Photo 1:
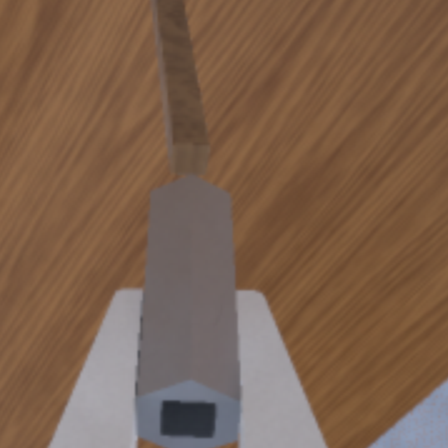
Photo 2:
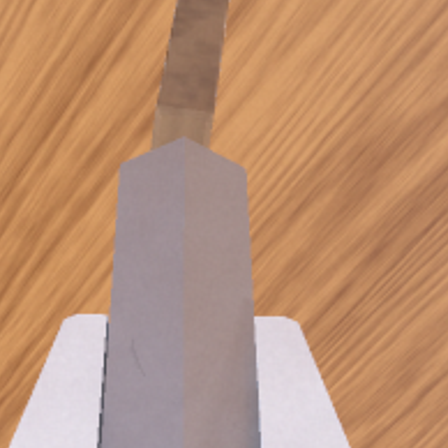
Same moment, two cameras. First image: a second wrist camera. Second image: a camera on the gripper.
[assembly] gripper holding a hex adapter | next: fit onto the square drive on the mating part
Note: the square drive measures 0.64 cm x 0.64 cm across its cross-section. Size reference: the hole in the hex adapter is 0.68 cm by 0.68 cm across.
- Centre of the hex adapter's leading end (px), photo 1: (189, 209)
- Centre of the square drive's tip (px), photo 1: (190, 162)
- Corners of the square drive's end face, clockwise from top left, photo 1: (176, 148), (207, 150), (203, 175), (173, 174)
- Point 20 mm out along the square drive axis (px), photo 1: (201, 237)
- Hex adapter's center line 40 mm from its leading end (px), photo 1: (188, 403)
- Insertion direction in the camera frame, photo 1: [-0.03, -0.63, 0.77]
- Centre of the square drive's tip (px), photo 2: (181, 136)
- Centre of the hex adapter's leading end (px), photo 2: (181, 193)
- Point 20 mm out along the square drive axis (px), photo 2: (162, 251)
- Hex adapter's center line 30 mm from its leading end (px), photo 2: (179, 409)
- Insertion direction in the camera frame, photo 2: [0.15, -0.60, 0.78]
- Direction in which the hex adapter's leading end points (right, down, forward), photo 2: [0.06, -0.62, 0.78]
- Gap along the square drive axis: 11.7 mm
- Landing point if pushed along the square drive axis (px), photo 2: (191, 129)
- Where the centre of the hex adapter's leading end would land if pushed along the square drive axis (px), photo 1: (183, 167)
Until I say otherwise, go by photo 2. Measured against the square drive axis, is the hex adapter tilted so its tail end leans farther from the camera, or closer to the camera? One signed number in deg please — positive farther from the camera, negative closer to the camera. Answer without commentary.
0
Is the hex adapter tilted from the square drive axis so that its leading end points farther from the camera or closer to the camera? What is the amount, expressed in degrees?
0°
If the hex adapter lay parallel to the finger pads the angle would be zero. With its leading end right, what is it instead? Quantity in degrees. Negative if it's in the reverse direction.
0
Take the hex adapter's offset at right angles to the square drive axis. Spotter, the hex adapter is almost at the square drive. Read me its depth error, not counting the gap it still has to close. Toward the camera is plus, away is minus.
+1.1 mm
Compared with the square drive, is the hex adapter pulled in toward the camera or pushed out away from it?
Pulled in
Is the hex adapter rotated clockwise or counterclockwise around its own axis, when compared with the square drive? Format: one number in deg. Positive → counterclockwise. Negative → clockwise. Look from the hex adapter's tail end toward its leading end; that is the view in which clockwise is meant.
4
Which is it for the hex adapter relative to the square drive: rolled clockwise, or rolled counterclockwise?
Counterclockwise
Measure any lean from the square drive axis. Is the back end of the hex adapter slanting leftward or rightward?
It slants rightward.
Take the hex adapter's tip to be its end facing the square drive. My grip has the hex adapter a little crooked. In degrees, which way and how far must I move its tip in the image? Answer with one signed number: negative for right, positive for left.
-5°
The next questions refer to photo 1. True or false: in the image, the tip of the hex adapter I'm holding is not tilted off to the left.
True
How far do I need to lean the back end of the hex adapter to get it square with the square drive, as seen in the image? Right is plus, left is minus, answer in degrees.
5°
